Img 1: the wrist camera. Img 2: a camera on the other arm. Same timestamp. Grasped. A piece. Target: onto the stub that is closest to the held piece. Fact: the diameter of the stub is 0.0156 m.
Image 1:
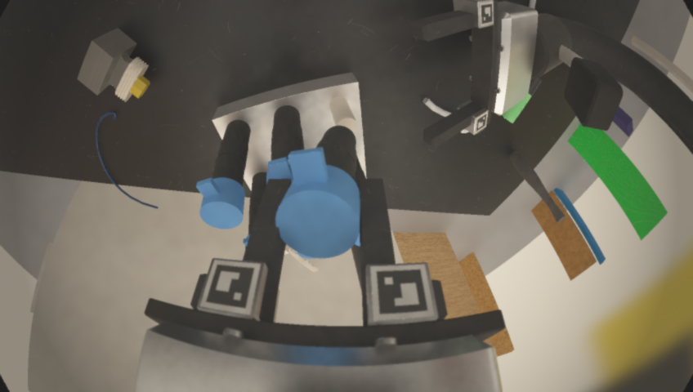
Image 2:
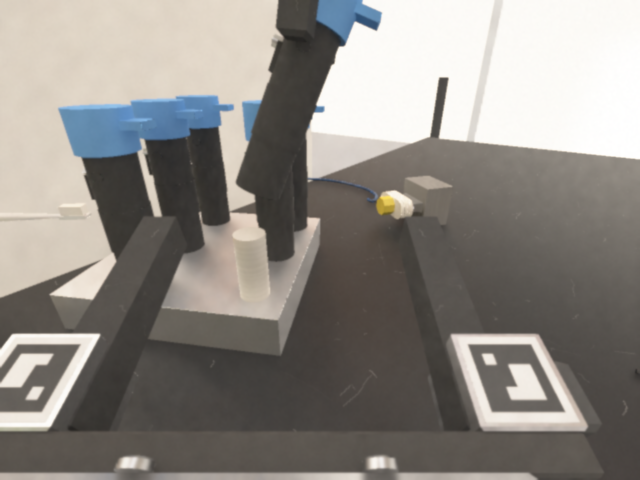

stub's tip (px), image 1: (347, 127)
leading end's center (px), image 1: (339, 141)
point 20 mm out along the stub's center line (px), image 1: (353, 143)
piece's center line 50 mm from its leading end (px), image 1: (330, 173)
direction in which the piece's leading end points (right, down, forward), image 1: [0.05, -0.50, 0.87]
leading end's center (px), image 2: (257, 190)
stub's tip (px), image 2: (248, 233)
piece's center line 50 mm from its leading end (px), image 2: (296, 85)
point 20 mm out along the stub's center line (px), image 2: (244, 194)
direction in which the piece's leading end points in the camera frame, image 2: [-0.39, 0.87, 0.29]
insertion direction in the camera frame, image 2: [0.00, 0.89, 0.45]
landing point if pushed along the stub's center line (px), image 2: (260, 226)
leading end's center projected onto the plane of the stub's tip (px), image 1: (334, 126)
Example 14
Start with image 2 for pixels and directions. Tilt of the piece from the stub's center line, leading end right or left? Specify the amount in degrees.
left, 24°
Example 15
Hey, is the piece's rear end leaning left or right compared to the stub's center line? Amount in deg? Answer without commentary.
right, 24°
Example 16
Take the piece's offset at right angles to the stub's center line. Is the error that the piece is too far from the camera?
Yes
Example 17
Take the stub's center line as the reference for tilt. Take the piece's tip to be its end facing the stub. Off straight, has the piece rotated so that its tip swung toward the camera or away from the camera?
Toward the camera
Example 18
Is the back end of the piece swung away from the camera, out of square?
Yes
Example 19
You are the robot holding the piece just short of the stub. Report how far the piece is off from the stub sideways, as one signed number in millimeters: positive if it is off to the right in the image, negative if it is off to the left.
+6.1 mm
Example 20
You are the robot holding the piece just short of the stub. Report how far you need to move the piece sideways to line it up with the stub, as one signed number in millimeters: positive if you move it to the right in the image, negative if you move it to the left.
-6.1 mm
